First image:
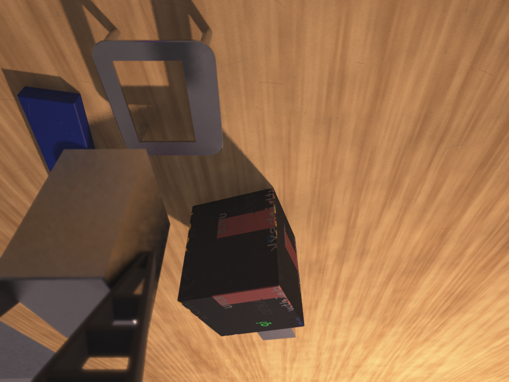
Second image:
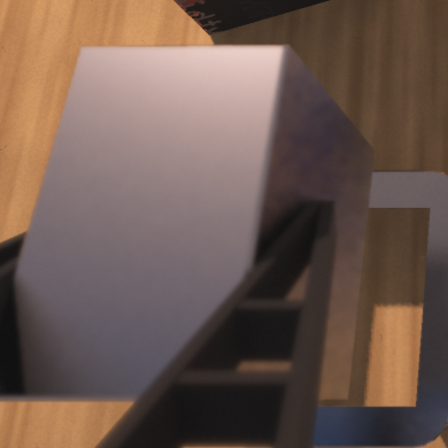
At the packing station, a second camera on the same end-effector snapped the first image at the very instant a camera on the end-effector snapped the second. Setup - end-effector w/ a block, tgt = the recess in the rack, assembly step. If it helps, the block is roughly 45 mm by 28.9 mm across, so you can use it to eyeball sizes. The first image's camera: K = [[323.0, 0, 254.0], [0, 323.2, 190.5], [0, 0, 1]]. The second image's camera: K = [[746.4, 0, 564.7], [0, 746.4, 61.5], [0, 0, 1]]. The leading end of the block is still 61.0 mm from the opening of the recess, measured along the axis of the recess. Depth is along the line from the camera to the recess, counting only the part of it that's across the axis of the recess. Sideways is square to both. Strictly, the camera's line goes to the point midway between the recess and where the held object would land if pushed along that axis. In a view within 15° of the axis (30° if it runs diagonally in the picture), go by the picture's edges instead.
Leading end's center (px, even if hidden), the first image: (124, 190)
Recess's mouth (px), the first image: (158, 105)
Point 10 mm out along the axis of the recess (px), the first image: (154, 116)
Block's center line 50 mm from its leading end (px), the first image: (81, 313)
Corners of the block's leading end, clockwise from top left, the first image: (66, 149), (145, 148), (169, 222), (108, 222)
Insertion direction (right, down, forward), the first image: [0.00, -0.74, 0.67]
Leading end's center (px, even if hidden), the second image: (285, 267)
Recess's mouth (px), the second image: (359, 302)
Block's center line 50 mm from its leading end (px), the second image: (146, 205)
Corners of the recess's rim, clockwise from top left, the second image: (308, 207), (430, 207), (415, 406), (280, 406)
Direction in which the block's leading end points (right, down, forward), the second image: [0.01, 0.41, 0.91]
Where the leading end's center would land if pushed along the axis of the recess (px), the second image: (366, 302)
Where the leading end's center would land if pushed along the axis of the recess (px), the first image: (154, 105)

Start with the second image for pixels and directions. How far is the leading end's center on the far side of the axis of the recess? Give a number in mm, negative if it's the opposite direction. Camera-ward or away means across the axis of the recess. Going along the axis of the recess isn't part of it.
-2

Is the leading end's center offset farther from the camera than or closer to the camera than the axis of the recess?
Closer
